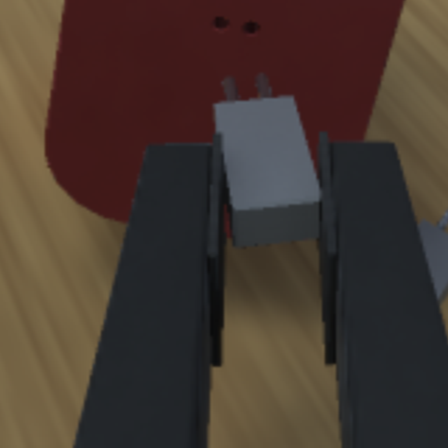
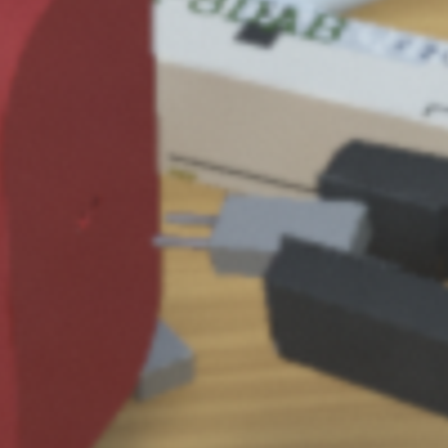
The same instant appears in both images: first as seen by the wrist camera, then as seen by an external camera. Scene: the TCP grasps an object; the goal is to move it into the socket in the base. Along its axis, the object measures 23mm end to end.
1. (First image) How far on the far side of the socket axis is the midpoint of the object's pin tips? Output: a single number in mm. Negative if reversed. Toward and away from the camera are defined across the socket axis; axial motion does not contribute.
1
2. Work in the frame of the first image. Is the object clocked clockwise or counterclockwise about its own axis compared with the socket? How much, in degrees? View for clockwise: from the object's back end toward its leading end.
12 degrees counterclockwise
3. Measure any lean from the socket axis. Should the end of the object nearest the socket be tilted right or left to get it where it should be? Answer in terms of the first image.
right
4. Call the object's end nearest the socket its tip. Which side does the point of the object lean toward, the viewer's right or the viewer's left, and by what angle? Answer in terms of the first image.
The viewer's left, 7°
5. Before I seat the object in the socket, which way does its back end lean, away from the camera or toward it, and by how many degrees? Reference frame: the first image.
Toward the camera, by 6 degrees.
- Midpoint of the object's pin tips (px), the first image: x=245, y=80
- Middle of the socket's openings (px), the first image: x=236, y=26
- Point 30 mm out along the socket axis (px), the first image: x=233, y=230
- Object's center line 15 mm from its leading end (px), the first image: x=265, y=168
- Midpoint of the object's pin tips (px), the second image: x=162, y=229
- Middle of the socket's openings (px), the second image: x=90, y=212
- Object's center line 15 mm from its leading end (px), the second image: x=290, y=239
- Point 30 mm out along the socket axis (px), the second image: x=339, y=277
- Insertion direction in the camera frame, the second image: [-0.93, -0.26, 0.25]
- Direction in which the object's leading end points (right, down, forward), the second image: [-0.96, -0.09, 0.26]
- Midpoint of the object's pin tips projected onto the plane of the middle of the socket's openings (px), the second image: x=95, y=211
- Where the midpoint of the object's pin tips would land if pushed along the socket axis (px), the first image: x=245, y=33
